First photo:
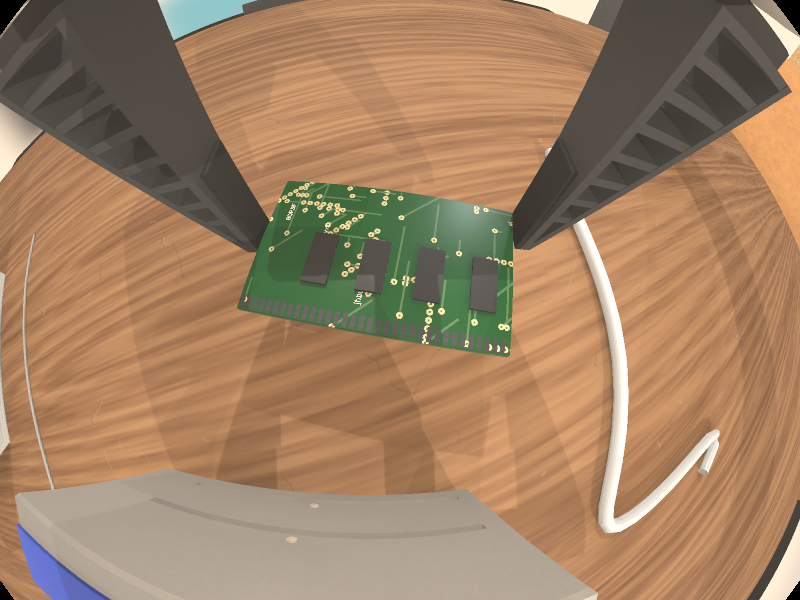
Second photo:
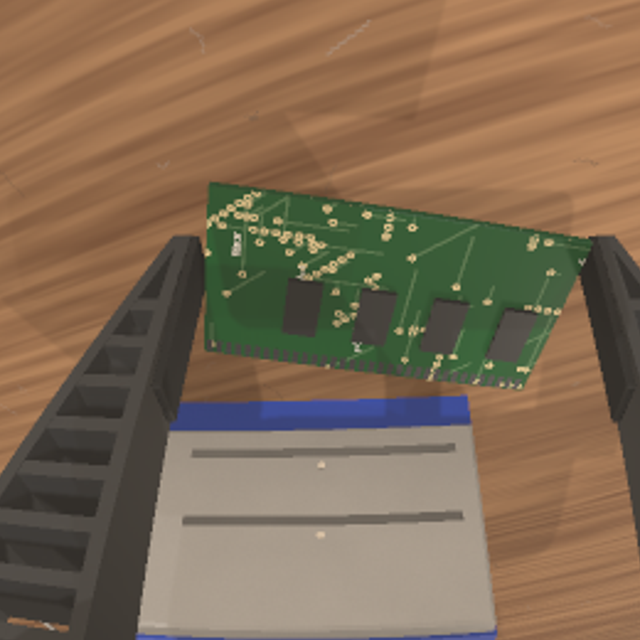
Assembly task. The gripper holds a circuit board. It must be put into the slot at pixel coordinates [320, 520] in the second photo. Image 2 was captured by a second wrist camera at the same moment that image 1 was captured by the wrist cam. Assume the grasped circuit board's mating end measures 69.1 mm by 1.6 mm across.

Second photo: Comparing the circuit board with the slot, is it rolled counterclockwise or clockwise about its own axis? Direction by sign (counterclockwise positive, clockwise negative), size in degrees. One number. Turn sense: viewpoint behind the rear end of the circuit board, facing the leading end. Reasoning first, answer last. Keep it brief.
Across its leading end, its midline runs from (211, 349) to (515, 387)
Matched to the slot, that would run from (210, 354) to (515, 382)
So it's rolled about 2° clockwise
Final answer: -2

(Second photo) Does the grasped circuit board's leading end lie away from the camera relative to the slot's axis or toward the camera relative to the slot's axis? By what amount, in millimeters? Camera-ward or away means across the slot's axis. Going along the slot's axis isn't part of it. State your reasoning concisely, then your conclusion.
The second photo: leading end at (366, 370), slot at (320, 520)
The first photo: leading end at (365, 334), slot at (297, 532)
Let g be the gap along the axis, d the offset away from the second photo's camera, and s the offset to the right in the second photo
s ≈ 14.0 mm
In the second photo it looks 29.6 mm out along the axis: 0.47 g + 0.88 d - 0.07 s = 29.6
In the first photo it looks 41.9 mm out along the axis: 0.91 g + 0.41 d - 0.08 s = 41.9
Solving: g = 41.6 mm, d = 12.5 mm
Final answer: away, 12.5 mm

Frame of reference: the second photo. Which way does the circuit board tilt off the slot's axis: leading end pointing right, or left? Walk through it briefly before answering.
Leading end at (366, 370)
30 mm back along its center line: (393, 266)
If it were straight, that would be at (362, 266)
The difference has a component of 30.9 px right
At about 5.43 px/mm, that's 30.9 / 5.43 = 5.7 mm
Its rear end leans asin(5.7 / 30) = 11° that way, so its leading end points left
Final answer: left
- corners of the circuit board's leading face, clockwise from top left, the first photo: (240, 309), (504, 355), (502, 356), (243, 311)
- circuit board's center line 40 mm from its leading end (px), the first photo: (395, 199)
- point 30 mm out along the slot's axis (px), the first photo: (293, 378)
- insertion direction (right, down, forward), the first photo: [0.02, 0.95, -0.31]
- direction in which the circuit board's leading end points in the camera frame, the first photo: [-0.17, 0.93, -0.33]
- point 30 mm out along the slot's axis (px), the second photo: (309, 455)
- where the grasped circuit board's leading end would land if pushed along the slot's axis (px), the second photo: (371, 472)
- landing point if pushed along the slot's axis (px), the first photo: (368, 511)
